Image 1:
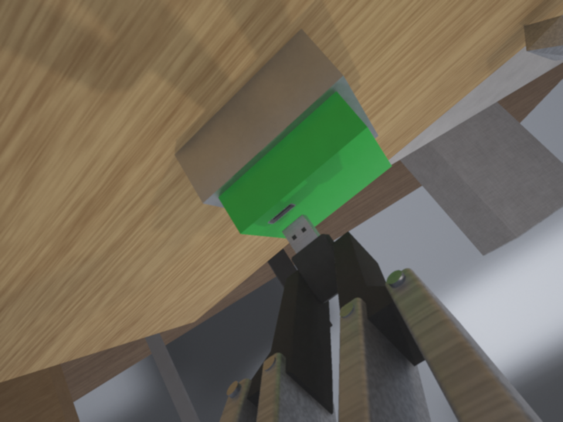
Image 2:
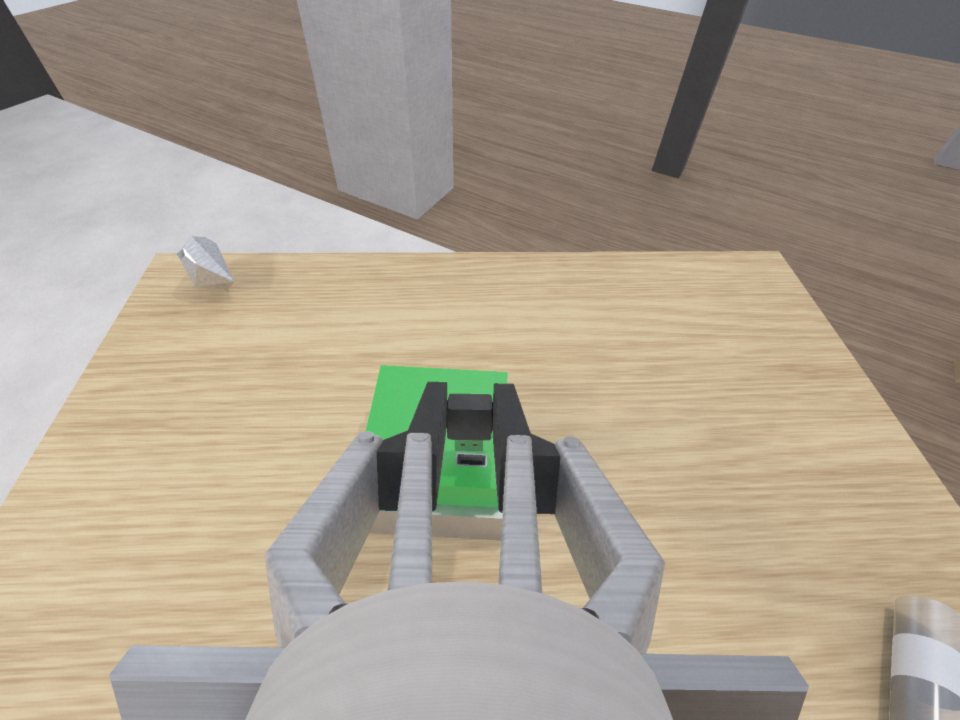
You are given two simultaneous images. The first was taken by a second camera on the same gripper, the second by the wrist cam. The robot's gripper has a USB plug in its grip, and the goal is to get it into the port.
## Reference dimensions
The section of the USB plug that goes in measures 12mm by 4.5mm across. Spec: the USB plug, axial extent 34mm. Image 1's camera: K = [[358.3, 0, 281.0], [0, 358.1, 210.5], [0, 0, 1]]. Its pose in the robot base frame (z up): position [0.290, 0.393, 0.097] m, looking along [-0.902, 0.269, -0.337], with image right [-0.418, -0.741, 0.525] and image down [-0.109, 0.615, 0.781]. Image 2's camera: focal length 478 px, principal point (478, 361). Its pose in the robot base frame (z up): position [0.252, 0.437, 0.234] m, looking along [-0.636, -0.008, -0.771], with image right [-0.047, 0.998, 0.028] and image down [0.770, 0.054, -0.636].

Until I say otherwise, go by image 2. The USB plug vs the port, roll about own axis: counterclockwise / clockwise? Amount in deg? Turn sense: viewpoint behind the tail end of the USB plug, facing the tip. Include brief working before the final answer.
Across its tip, its midline runs from (454, 446) to (482, 447)
Matched to the port, that would run from (455, 446) to (482, 447)
So it's rolled about 2° counterclockwise
Final answer: Counterclockwise, 2°
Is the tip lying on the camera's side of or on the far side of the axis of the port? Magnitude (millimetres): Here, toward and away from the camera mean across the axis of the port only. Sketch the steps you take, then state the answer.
Image 2: tip at (468, 446), port at (471, 459)
Image 1: tip at (293, 223), port at (281, 213)
Let g be the gap along the axis, d the offset away from image 2's camera, and s the offset to the right in image 2
s ≈ -1.2 mm
In image 2 it looks 5.4 mm out along the axis: 0.47 g + 0.88 d + 0.01 s = 5.4
In image 1 it looks 6.1 mm out along the axis: 0.94 g + 0.31 d + 0.11 s = 6.1
Solving: g = 5.6 mm, d = 3.2 mm
Final answer: Far side, 3.2 mm
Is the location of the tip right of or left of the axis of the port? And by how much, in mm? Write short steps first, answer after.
Tip at (468, 446), port at (471, 459)
Gap along the axis ≈ 5.6 mm
Pushed straight in, it lands at (468, 453)
Its miss has a component of 2.7 px left
Scale that way ≈ 2.3 px/mm
Offset = 2.7 / 2.3 = 1.2 mm
Final answer: Left, 1.2 mm
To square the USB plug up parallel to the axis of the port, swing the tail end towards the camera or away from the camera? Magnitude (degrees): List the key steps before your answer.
If it were straight, the USB plug would be seen about 29° from end-on
It's seen about 29° from end-on
Its tail end leans 29 - 29 = 0°
Final answer: 0°
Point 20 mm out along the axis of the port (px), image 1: (307, 252)
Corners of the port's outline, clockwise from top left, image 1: (268, 222), (290, 204), (294, 205), (273, 223)
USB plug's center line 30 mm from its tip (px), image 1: (334, 282)
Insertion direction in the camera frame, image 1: [-0.53, -0.78, 0.34]
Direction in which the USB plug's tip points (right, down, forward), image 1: [-0.53, -0.78, 0.34]
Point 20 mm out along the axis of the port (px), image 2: (472, 436)
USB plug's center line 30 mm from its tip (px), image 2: (470, 407)
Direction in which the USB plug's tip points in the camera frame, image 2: [-0.03, 0.64, 0.77]
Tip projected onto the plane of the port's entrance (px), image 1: (286, 212)
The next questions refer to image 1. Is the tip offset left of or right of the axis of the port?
Right
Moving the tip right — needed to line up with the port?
No
